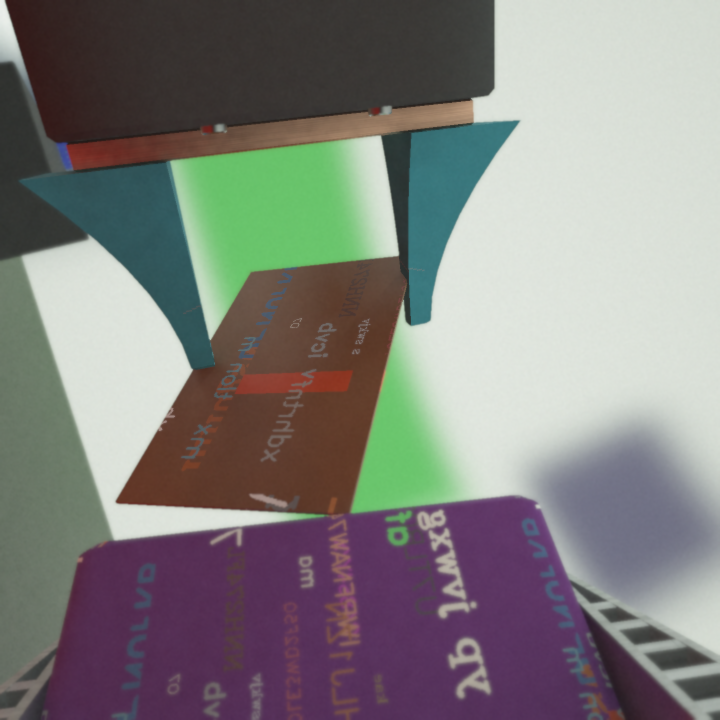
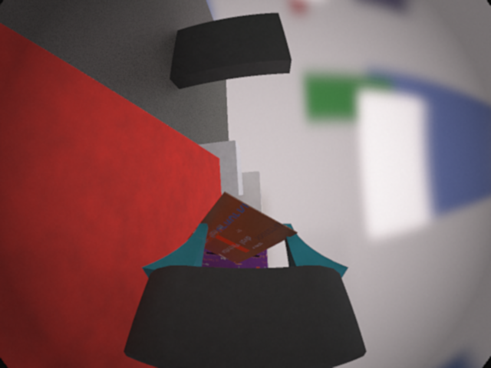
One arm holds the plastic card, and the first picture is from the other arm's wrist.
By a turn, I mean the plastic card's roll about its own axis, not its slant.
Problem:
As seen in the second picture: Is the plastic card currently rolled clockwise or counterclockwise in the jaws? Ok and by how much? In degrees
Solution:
clockwise, 16 deg
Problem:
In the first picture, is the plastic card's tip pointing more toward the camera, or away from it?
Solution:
toward
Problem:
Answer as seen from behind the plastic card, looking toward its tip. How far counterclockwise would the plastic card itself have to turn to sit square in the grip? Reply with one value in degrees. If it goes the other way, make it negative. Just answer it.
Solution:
+16
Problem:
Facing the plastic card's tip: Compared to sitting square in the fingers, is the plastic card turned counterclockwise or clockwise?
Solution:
counterclockwise
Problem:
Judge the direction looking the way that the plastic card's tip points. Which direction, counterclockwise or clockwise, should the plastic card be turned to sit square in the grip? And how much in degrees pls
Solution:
counterclockwise, 16 deg
